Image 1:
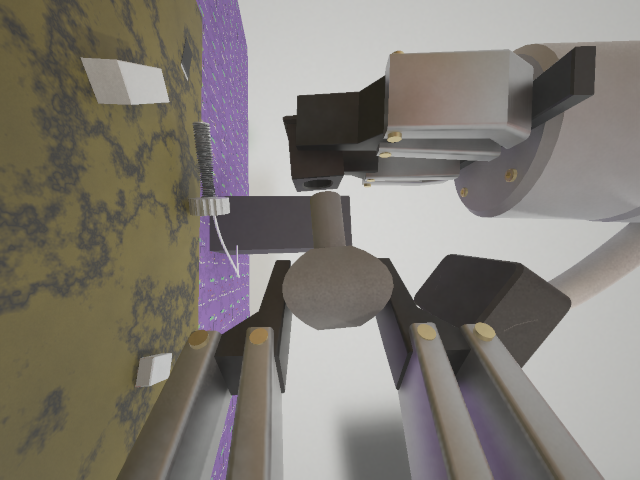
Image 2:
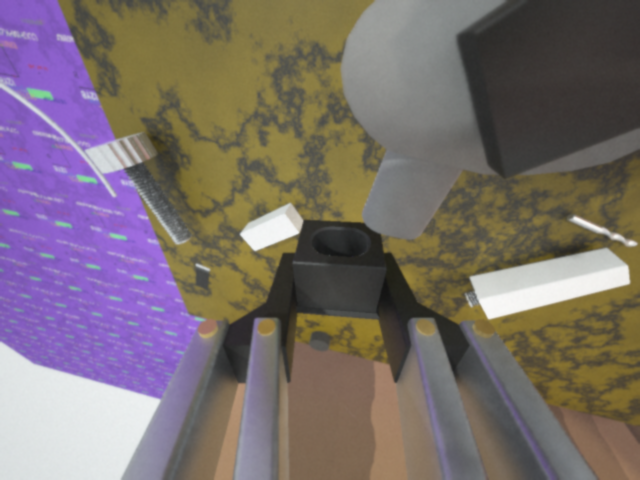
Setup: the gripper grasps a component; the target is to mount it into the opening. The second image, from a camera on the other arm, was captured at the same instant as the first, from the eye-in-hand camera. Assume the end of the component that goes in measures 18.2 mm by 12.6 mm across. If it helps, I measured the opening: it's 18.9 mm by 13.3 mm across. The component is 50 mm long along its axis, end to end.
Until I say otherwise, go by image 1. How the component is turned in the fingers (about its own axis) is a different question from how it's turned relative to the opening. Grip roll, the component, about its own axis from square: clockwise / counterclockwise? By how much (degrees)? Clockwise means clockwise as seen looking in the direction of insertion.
1 degree counterclockwise

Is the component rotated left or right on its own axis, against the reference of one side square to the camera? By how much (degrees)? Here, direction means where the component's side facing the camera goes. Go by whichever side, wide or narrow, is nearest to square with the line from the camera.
3 degrees right

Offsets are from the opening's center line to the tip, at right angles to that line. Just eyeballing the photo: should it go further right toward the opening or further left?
It should go further left.

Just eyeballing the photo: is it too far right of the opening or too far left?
It's too far right.

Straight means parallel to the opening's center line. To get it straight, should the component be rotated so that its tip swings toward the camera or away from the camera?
Toward the camera

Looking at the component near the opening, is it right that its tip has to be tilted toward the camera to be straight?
Yes

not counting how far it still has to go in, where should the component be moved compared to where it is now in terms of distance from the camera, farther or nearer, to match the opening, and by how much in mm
farther, 14.5 mm

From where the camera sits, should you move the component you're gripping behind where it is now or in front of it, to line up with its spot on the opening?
Behind
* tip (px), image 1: x=324, y=199
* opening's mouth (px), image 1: x=317, y=184
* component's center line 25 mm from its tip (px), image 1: x=330, y=258
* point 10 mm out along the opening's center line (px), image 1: x=319, y=205
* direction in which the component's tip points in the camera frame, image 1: [-0.09, -0.98, 0.20]
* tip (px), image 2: x=390, y=223
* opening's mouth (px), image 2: x=340, y=240
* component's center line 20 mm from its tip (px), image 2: x=423, y=159
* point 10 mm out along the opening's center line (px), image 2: x=341, y=216
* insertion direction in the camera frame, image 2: [0.01, 0.75, 0.66]
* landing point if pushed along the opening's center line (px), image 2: x=385, y=247
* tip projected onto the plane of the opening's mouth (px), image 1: x=323, y=176
